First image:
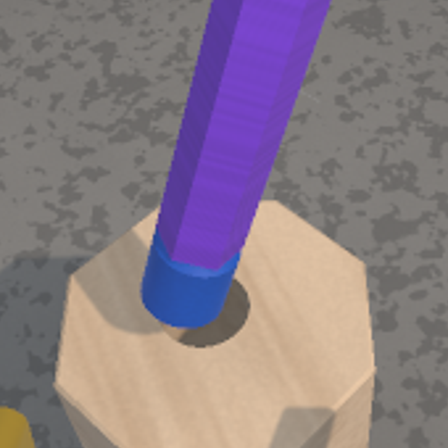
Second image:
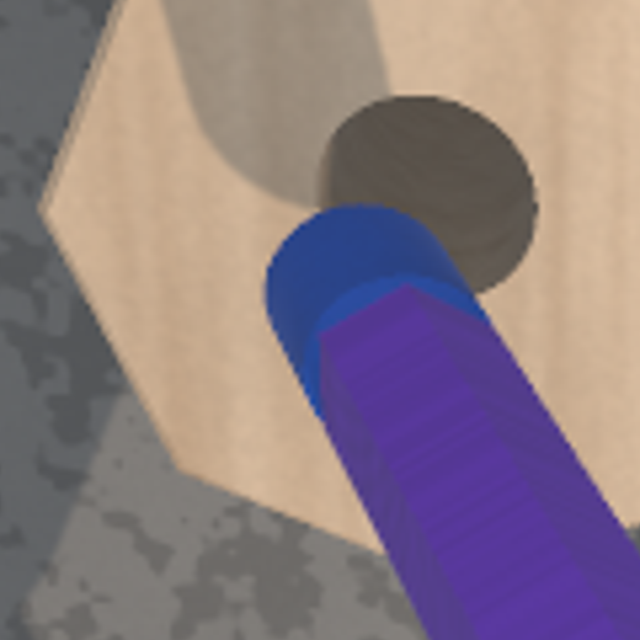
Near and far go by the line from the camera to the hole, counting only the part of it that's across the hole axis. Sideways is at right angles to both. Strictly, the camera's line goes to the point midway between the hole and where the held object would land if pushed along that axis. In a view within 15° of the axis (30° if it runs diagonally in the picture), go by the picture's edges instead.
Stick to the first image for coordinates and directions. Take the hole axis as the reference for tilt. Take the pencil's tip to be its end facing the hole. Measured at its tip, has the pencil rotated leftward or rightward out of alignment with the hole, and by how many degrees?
Leftward, 17.6°
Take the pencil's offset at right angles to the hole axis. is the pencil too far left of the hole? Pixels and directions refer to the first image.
yes
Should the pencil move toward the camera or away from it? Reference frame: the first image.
away
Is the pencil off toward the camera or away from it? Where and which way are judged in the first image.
toward
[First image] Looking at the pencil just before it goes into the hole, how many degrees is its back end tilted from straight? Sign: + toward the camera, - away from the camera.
-2.0°
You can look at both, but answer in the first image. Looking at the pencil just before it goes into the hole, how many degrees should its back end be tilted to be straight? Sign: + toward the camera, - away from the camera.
+2.0°
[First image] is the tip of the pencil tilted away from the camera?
no
